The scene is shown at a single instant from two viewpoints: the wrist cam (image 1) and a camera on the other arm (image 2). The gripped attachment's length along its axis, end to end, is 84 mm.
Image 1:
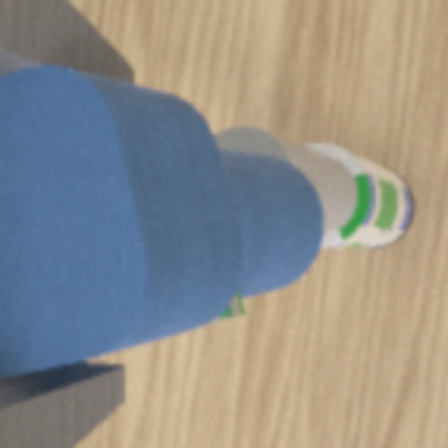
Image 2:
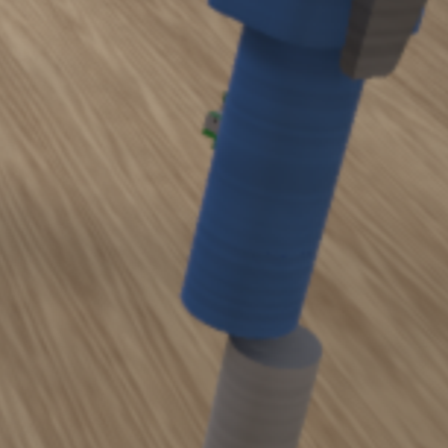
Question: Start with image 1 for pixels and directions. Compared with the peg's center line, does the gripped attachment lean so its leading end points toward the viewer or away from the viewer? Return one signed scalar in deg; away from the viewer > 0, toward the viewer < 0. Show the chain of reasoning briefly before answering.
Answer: If it were straight, the gripped attachment would be seen about 16° from end-on
It's seen about 19° from end-on
Its tail end leans 19 - 16 = 3° away from the viewer, so its leading end points toward the viewer
So: -3
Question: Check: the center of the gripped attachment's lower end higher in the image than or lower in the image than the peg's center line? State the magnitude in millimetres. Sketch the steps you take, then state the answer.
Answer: Leading end at (258, 223), peg at (241, 178)
Gap along the axis ≈ 3.2 mm
Pushed straight on, it lands at (263, 224)
Its miss has a component of 42.1 px toward the bottom of the picture
Scale that way ≈ 5.87 px/mm
Offset = 42.1 / 5.87 = 7.2 mm
So: 7.2 mm lower
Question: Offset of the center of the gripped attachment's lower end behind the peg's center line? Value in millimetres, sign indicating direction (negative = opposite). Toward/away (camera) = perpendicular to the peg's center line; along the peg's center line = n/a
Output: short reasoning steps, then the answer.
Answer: Image 1: leading end at (258, 223), peg at (241, 178)
Image 2: leading end at (239, 308), peg at (275, 341)
Let g be the gap along the axis, d the offset away from image 1's camera, and s the offset downward in image 1
s ≈ 7.2 mm
In image 1 it looks -4.4 mm out along the axis: 0.29 g + 0.96 d - 0.07 s = -4.4
In image 2 it looks 4.5 mm out along the axis: 0.84 g + 0.29 d + 0.46 s = 4.5
Solving: g = 3.1 mm, d = -5.0 mm
So: -5.0
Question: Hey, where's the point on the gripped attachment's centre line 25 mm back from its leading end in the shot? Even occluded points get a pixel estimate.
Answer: (201, 226)
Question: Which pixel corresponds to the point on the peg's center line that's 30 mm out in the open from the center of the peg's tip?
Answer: (182, 164)
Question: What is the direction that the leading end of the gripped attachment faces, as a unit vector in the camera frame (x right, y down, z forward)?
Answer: [0.30, 0.04, 0.95]
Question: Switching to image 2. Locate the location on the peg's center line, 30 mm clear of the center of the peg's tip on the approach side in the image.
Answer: (308, 205)
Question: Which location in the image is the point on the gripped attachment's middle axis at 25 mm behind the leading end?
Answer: (268, 192)
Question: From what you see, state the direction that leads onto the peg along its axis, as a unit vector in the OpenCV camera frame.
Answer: [-0.09, 0.87, 0.49]
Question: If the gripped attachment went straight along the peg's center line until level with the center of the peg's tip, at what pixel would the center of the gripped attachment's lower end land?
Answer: (235, 321)
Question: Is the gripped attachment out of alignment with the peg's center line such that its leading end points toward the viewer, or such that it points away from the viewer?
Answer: Toward
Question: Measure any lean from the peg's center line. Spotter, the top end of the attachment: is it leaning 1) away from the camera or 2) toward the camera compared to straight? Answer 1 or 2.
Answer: 1
